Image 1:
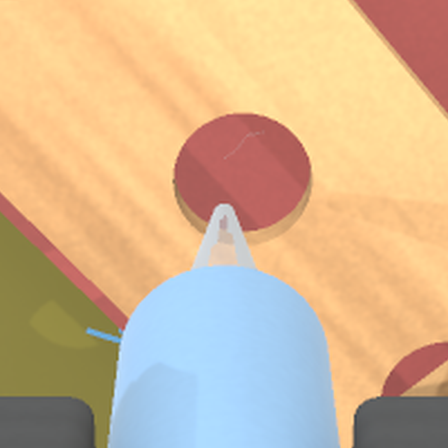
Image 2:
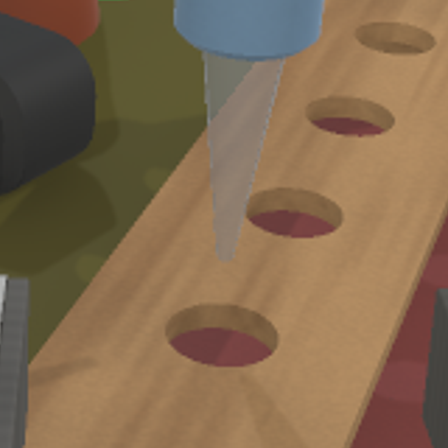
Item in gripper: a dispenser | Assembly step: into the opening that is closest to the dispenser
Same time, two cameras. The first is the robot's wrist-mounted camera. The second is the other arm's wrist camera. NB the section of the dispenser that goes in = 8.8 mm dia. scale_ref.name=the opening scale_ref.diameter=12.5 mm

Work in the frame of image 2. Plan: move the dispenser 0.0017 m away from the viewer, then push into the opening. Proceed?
No. That move goes the wrong way. Move the dispenser 0.0017 m toward the viewer. Then slide it straight in.
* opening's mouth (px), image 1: (242,181)
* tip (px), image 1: (224,213)
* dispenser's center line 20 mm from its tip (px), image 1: (224,317)
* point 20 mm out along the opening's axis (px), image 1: (245,274)
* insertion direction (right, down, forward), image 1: [0.00, -0.55, 0.84]
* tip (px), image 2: (224,257)
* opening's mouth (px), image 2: (221,334)
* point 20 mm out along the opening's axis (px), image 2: (237,174)
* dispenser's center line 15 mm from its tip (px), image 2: (236,133)
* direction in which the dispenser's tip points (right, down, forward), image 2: [-0.04, 0.87, 0.49]
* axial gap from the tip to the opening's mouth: 0.0088 m
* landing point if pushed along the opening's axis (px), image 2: (218,325)
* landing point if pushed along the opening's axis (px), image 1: (224,175)
